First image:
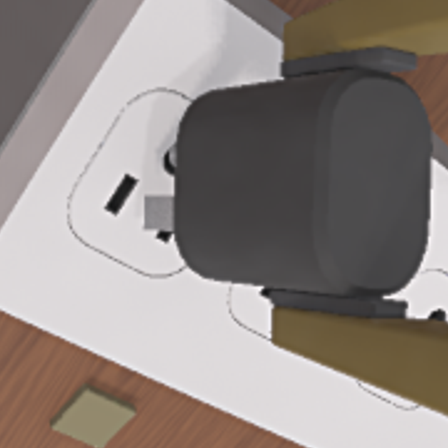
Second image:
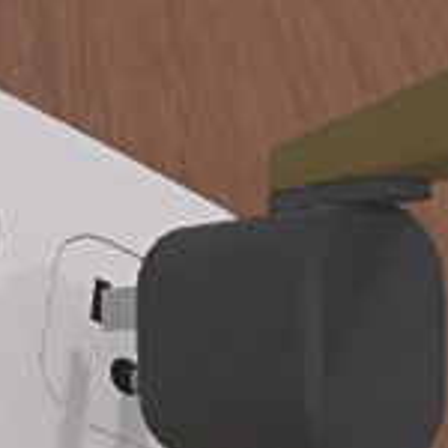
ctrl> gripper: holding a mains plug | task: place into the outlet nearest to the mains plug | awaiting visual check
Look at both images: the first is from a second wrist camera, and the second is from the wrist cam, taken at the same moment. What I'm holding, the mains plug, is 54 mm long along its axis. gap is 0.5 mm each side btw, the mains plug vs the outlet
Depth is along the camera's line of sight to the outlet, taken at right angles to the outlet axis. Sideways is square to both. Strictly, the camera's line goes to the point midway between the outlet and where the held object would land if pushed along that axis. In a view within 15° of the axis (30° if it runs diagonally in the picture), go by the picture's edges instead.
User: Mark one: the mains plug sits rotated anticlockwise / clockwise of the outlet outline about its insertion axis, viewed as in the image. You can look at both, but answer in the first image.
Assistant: anticlockwise
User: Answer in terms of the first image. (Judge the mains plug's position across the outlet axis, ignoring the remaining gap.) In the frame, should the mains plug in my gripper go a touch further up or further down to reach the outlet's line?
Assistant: down
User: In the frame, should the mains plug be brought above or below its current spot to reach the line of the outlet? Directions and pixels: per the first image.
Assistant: Below
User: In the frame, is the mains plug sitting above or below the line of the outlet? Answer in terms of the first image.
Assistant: Above
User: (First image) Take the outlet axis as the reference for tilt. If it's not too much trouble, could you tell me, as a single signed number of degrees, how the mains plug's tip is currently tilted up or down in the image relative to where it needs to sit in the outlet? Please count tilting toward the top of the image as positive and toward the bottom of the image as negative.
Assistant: -21°
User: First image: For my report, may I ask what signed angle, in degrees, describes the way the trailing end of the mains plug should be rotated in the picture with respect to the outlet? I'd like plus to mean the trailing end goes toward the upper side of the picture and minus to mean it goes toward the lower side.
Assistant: -21°
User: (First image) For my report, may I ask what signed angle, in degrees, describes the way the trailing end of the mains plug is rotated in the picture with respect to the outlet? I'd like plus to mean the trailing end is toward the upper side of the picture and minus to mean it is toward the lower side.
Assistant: +21°
